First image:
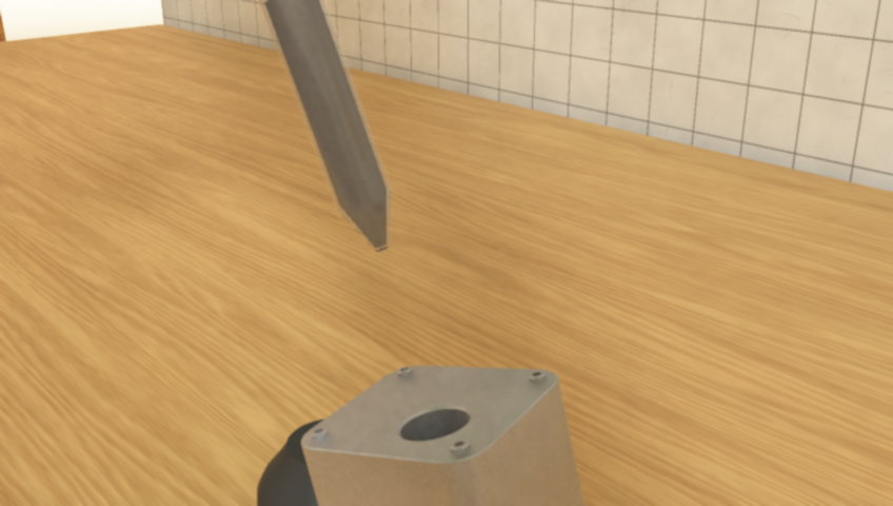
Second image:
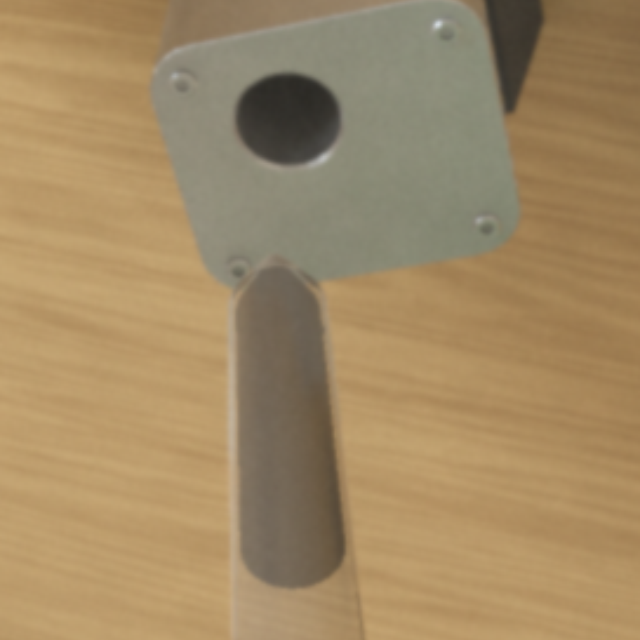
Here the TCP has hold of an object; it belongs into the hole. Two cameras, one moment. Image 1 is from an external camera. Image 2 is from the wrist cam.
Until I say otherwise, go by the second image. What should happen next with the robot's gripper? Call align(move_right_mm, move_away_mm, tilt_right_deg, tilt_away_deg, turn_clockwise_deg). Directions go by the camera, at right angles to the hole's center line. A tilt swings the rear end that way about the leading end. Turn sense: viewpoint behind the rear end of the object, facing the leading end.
align(0.5, 2.5, -4, 5, 0)
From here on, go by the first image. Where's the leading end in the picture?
[382, 249]
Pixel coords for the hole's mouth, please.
[434, 422]
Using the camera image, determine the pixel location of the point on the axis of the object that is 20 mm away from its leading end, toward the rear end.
[348, 157]
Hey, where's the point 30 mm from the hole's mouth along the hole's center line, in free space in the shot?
[402, 293]
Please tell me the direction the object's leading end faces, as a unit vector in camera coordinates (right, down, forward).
[0.32, 0.92, 0.23]
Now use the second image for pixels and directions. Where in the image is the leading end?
[275, 264]
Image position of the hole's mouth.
[288, 122]
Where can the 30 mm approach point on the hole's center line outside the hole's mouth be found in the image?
[280, 234]
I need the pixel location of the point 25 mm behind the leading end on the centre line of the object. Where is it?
[282, 378]
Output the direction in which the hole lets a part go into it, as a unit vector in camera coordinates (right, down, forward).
[0.08, -0.50, 0.86]
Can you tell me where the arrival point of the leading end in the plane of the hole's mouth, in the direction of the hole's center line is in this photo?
[286, 107]
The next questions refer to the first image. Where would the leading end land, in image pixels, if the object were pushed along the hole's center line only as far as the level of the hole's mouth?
[426, 428]
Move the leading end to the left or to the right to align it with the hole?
Right
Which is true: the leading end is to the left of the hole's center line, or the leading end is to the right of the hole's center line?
Left
